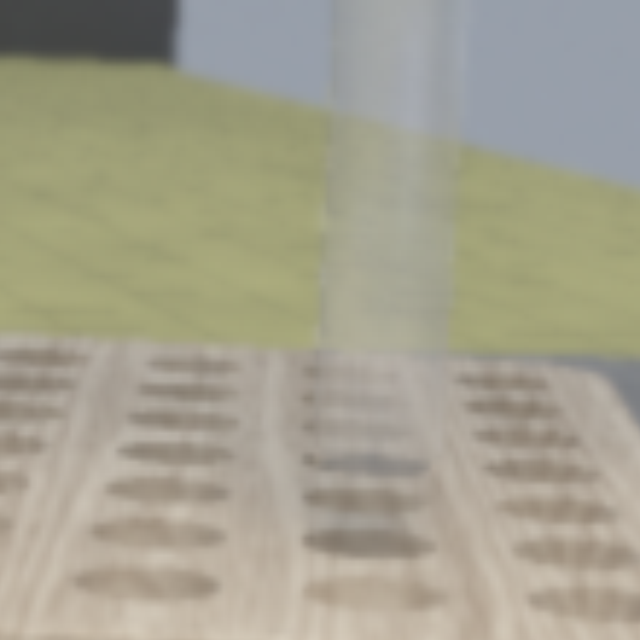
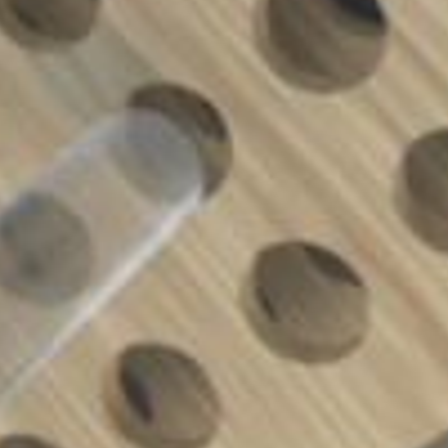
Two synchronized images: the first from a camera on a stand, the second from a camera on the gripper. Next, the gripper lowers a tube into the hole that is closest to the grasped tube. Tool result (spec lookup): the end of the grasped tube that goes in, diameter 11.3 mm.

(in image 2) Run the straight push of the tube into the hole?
Yes. It's lined up and straight, so guide it straight in.

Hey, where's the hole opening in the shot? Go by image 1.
[369, 543]

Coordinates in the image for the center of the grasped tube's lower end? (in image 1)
[375, 465]

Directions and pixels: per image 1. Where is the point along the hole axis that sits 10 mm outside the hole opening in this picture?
[375, 432]

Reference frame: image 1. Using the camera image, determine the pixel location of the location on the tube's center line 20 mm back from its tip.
[388, 237]

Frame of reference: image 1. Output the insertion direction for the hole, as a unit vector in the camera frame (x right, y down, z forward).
[-0.07, 0.96, 0.26]

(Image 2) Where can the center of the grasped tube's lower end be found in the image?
[145, 166]

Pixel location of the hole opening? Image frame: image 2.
[169, 144]

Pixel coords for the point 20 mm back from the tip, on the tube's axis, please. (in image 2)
[63, 239]

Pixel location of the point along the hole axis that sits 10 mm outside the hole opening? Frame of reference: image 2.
[133, 177]

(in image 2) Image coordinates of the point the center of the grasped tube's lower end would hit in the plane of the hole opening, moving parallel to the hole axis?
[170, 143]

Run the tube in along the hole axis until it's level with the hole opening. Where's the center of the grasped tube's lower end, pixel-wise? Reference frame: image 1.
[371, 543]
